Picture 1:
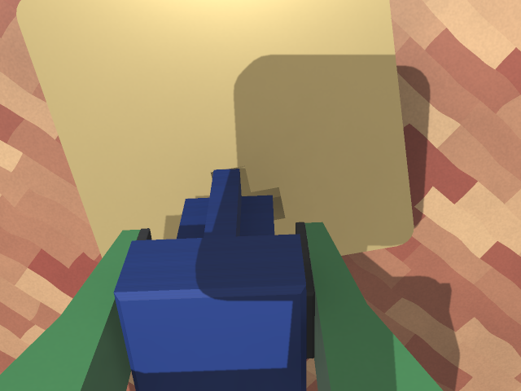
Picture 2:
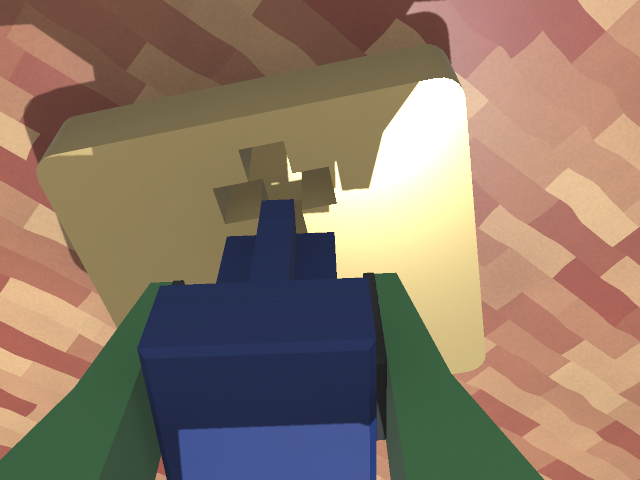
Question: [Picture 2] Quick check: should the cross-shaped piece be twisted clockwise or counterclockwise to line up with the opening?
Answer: counterclockwise

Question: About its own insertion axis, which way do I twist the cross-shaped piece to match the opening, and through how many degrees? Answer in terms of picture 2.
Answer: Counterclockwise, through 9 degrees.

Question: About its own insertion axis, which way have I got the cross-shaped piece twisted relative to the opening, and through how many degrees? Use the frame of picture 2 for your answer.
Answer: Clockwise, through 9 degrees.

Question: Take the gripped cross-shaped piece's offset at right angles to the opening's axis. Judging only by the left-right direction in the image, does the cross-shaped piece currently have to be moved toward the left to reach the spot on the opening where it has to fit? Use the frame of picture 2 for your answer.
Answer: Yes

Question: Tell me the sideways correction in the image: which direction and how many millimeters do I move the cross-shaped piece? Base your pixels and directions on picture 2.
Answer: Left, 2 mm

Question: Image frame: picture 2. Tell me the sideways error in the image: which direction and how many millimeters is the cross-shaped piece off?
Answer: Right, 2 mm

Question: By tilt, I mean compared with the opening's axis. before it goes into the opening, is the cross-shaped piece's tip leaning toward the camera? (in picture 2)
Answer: no

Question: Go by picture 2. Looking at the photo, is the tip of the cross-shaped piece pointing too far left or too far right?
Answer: It's pointing too far right.

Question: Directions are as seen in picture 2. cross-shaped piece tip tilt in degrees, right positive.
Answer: 2

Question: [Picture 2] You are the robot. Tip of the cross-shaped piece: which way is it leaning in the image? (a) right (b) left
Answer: a

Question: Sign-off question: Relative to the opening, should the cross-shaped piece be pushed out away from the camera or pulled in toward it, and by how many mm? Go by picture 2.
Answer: In toward the camera, 6 mm
